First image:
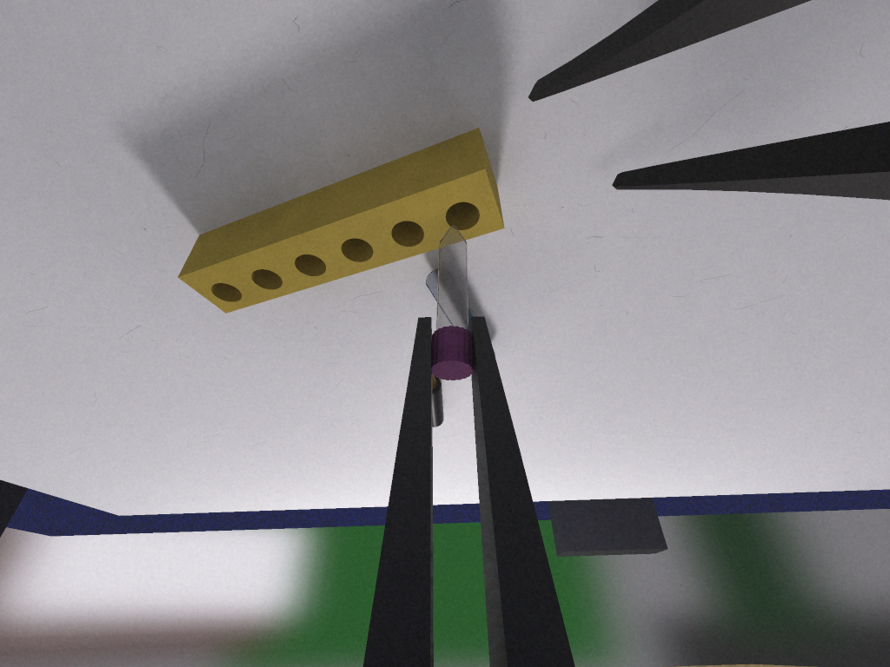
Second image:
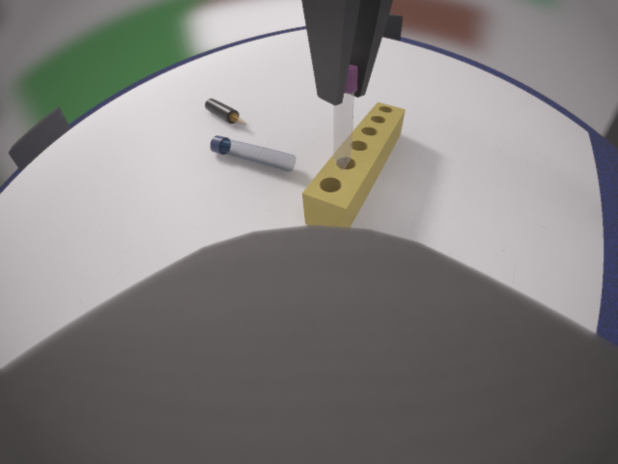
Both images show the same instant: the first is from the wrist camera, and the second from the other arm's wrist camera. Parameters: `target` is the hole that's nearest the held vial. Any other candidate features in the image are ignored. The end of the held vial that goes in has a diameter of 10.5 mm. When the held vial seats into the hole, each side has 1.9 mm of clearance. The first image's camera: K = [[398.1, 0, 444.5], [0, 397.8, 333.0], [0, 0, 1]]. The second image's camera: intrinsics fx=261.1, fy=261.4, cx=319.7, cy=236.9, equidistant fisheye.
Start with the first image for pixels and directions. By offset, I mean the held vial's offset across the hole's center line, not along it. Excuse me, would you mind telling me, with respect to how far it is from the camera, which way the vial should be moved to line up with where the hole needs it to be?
Farther from the camera

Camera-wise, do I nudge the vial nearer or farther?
farther

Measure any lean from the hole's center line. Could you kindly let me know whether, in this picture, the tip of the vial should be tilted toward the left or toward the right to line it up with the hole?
The tip should be tilted toward the left.

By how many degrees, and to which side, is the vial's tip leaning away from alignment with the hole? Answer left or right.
2 degrees, right

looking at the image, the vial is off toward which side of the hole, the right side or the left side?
the left side

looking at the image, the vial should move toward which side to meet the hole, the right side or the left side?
the right side

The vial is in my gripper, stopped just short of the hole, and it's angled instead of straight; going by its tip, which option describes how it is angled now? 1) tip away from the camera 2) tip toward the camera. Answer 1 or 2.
2

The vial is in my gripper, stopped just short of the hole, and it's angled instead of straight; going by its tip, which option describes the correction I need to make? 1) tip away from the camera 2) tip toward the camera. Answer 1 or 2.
1

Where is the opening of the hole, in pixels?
x=462, y=216

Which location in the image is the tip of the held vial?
x=453, y=227

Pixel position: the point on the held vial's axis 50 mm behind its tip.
x=452, y=335

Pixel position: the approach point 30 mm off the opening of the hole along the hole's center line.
x=466, y=267

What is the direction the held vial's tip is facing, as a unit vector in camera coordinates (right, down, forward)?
[0.02, -0.84, 0.54]

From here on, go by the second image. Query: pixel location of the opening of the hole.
x=330, y=184

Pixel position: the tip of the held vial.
x=341, y=169

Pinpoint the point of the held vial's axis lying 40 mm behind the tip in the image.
x=343, y=108

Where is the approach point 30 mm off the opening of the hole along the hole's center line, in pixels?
x=330, y=146

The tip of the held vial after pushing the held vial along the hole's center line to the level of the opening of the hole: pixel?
x=341, y=185

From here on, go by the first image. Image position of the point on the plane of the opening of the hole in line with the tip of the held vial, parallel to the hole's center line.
x=452, y=206
